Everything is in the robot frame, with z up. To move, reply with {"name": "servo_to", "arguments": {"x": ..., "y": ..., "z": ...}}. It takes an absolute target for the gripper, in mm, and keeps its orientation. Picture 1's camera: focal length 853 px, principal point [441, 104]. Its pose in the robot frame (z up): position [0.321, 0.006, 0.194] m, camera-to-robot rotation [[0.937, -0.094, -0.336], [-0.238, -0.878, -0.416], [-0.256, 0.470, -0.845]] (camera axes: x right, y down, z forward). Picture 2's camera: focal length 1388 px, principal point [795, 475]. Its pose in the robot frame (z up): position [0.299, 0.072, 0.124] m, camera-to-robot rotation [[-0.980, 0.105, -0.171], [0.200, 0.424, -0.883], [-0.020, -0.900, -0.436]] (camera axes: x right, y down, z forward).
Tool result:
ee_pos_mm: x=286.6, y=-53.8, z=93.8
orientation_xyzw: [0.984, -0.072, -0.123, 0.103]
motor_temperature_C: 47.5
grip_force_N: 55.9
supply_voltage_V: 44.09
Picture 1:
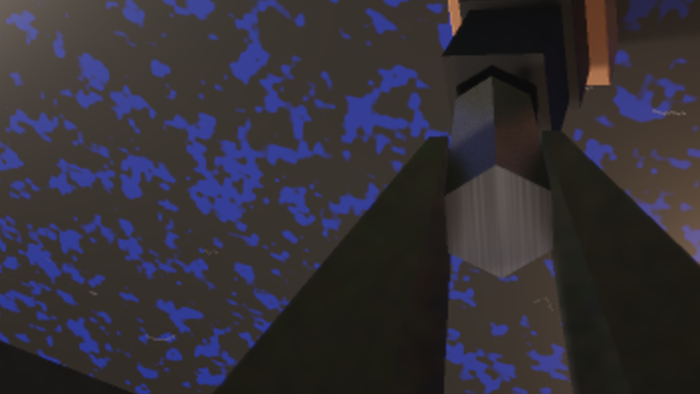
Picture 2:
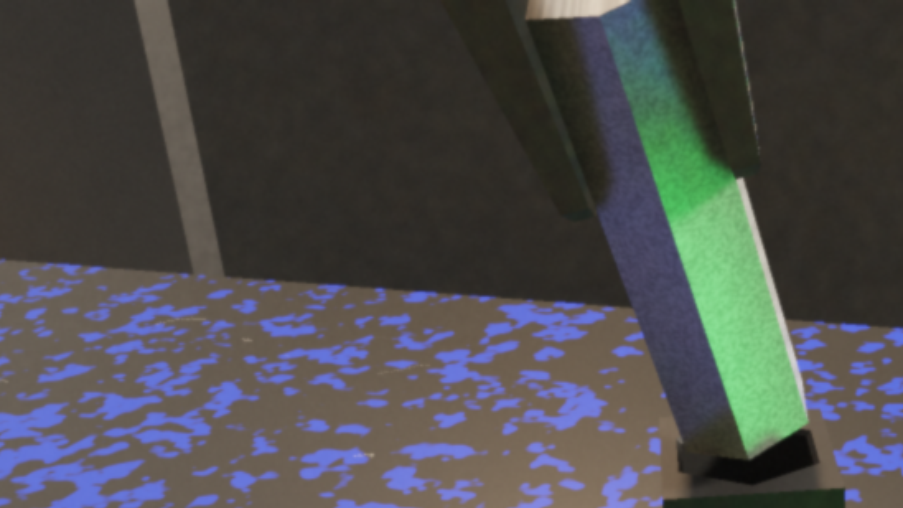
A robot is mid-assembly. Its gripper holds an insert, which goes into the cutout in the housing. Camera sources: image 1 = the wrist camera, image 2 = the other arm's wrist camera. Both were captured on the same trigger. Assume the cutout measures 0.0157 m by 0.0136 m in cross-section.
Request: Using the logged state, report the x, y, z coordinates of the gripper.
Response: x=286.6, y=-53.8, z=93.8
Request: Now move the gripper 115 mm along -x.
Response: {"name": "servo_to", "arguments": {"x": 171.6, "y": -53.8, "z": 93.8}}
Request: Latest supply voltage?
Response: 44.09 V
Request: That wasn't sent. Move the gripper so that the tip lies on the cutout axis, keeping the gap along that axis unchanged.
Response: {"name": "servo_to", "arguments": {"x": 286.6, "y": -53.8, "z": 93.8}}
